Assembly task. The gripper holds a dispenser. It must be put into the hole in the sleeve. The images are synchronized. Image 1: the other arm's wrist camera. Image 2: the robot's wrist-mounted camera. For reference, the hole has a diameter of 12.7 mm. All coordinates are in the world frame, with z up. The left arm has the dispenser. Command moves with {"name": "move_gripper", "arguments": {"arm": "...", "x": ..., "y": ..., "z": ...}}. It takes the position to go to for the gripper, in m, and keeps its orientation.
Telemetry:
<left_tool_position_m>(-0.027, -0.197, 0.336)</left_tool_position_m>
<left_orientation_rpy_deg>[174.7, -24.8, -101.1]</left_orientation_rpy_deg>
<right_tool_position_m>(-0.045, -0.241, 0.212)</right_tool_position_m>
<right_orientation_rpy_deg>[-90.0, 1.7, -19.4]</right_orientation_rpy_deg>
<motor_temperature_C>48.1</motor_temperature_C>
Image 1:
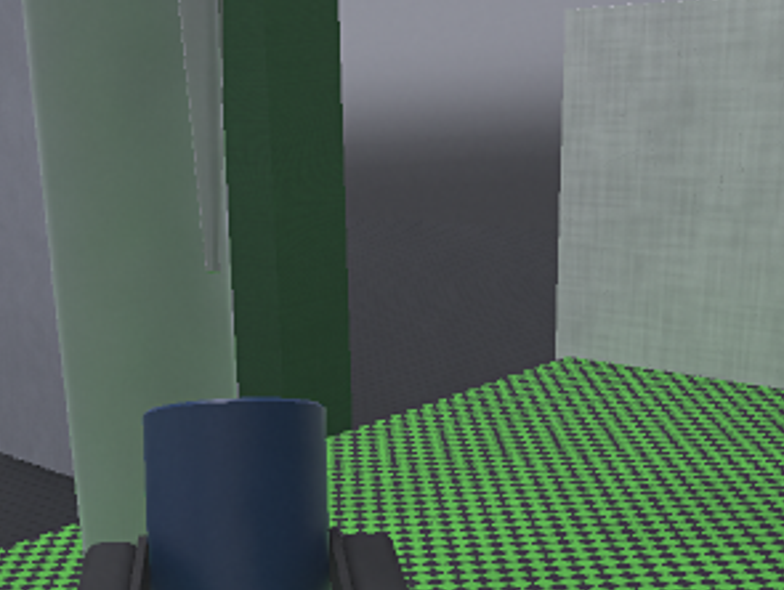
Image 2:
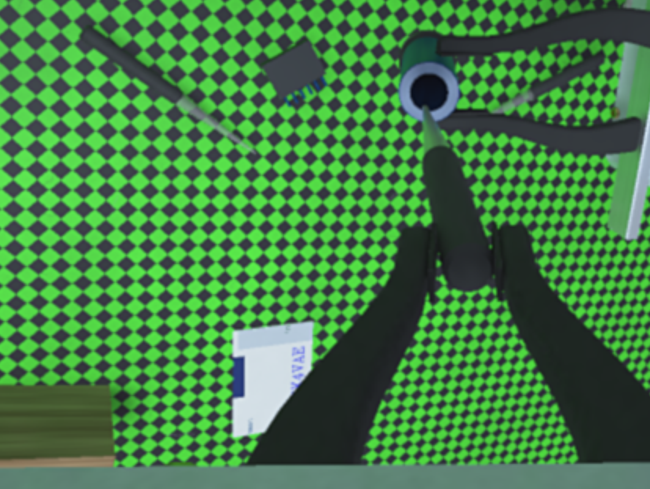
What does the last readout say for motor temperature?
48.1 C

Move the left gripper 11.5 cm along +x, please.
{"name": "move_gripper", "arguments": {"arm": "left", "x": 0.088, "y": -0.197, "z": 0.336}}
